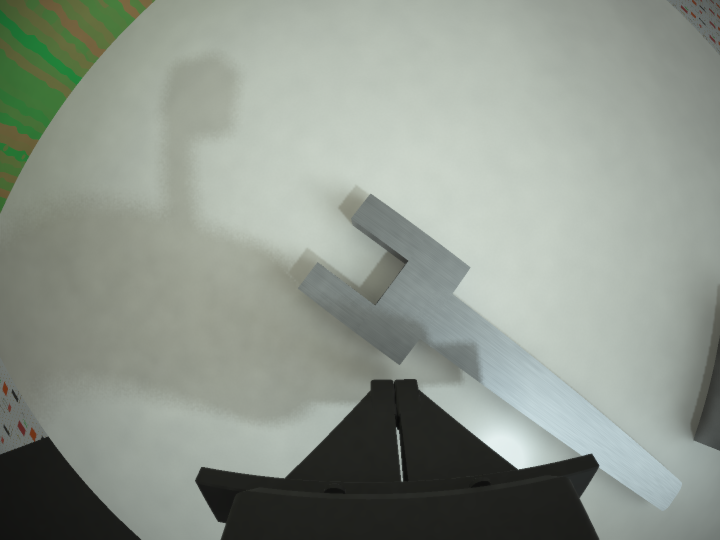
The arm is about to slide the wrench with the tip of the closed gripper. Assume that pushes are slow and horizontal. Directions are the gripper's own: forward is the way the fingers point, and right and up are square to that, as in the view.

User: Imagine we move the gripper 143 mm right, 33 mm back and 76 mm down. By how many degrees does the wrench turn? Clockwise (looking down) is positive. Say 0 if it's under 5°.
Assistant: 0

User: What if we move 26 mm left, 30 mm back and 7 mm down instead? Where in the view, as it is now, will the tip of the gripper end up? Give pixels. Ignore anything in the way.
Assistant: (318, 458)

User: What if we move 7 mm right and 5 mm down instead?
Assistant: (411, 396)

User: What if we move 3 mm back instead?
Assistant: (393, 391)
